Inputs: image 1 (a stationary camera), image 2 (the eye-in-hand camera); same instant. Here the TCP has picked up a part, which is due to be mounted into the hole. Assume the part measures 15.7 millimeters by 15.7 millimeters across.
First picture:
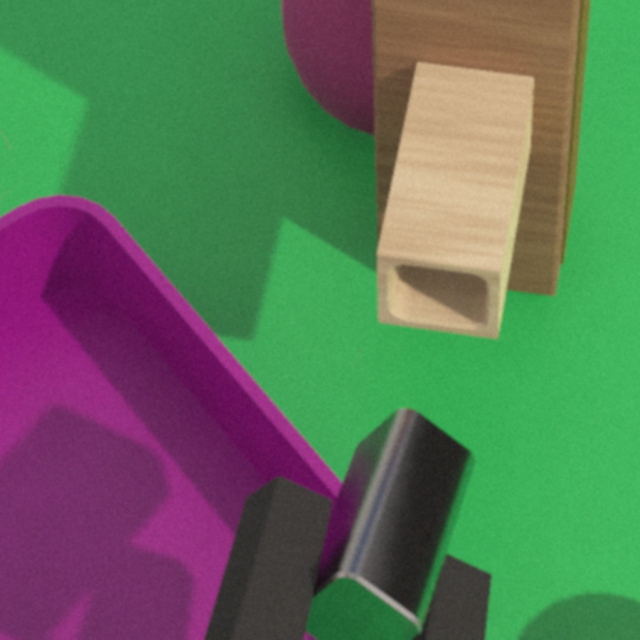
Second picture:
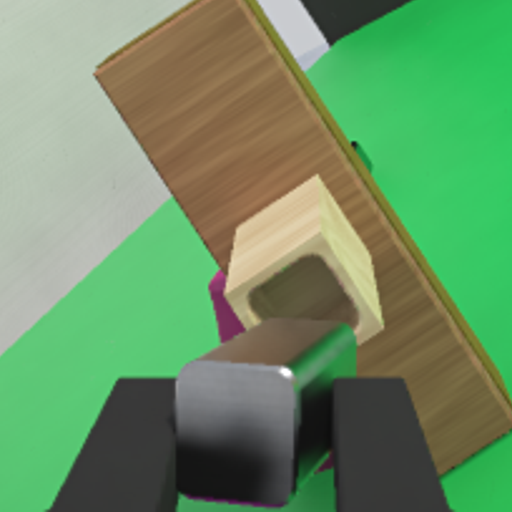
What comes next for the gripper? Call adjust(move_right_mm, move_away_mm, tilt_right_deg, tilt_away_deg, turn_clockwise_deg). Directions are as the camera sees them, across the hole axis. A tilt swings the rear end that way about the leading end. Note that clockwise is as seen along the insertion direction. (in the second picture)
adjust(-0.3, 2.0, 13, 13, -33)

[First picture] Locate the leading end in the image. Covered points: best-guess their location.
(415, 453)

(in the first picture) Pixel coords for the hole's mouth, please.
(438, 297)

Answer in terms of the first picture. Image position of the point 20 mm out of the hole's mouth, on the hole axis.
(418, 400)

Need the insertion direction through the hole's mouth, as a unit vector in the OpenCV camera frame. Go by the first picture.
[0.17, -0.77, 0.62]

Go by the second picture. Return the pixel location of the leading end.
(306, 374)

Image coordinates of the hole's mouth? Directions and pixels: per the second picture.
(304, 312)

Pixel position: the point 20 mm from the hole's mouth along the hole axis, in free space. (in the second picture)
(304, 358)

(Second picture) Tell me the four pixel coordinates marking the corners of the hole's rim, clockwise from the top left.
(241, 299), (316, 249), (366, 325), (291, 374)

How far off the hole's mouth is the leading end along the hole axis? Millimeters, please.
30.6 mm

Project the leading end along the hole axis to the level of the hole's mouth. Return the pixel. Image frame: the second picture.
(305, 301)

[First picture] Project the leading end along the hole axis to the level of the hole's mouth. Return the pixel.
(445, 293)
